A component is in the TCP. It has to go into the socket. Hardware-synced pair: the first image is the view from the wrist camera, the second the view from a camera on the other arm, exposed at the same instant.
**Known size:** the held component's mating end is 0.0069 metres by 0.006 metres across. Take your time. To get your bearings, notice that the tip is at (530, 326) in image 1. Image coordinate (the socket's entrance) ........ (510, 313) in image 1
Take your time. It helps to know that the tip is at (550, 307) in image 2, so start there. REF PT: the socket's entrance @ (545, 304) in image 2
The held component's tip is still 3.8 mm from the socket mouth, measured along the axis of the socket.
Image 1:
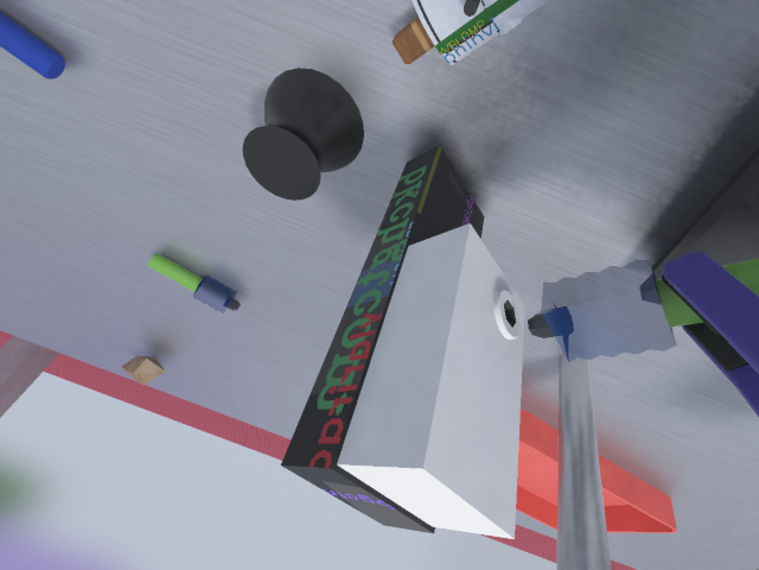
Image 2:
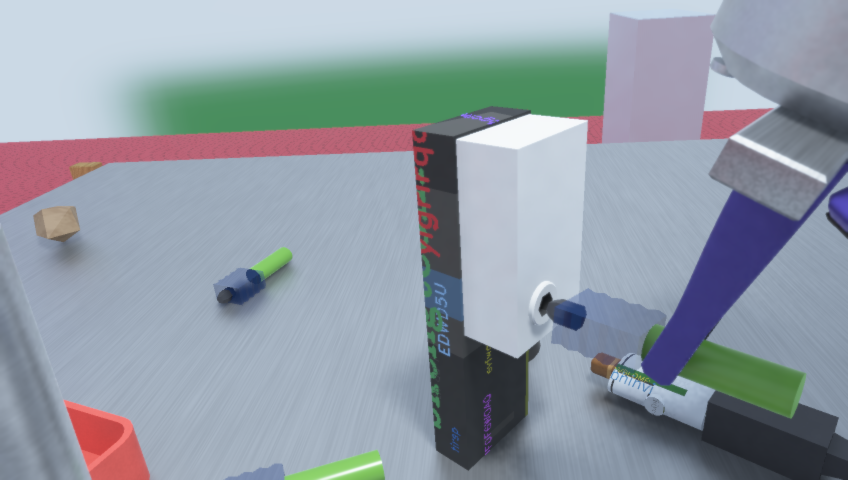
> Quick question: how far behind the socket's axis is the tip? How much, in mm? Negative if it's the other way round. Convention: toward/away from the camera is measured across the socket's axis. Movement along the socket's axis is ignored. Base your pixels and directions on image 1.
1.6
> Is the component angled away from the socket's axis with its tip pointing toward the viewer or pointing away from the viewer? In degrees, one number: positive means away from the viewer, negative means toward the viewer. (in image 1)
0
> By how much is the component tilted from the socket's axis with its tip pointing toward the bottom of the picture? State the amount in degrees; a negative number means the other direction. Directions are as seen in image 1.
0
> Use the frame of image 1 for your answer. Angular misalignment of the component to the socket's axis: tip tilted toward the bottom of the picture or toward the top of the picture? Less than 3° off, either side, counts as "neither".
neither
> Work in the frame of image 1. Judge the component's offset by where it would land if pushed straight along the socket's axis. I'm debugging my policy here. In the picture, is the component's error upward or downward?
Downward
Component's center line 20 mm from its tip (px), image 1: (621, 310)
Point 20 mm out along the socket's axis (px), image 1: (595, 296)
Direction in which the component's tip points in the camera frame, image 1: [-0.76, 0.24, 0.60]
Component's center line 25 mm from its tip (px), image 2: (639, 339)
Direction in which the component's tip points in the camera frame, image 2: [-0.73, -0.23, 0.64]
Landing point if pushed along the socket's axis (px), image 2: (538, 303)
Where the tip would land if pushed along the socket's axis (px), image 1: (516, 329)
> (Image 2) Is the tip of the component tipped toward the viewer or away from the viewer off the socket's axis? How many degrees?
0°
